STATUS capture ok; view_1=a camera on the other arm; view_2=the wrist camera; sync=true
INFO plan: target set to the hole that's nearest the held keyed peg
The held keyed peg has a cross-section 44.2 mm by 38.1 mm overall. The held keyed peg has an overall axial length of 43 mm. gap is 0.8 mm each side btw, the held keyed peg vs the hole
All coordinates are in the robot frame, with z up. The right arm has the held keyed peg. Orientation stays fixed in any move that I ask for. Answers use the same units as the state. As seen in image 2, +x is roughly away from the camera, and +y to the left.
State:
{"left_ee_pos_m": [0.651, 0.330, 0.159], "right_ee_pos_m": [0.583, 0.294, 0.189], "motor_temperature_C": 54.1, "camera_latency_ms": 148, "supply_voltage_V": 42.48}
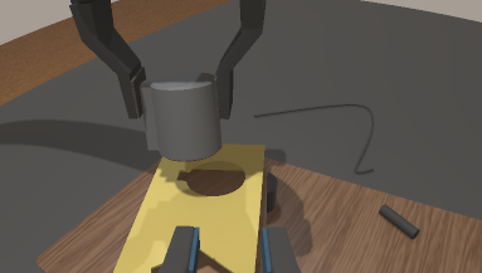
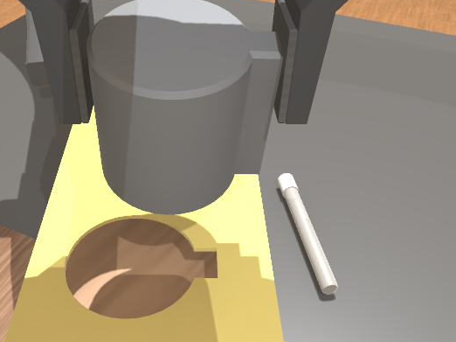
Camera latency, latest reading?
148 ms
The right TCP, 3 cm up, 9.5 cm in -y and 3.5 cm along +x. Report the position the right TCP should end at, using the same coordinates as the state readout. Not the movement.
[0.618, 0.199, 0.219]
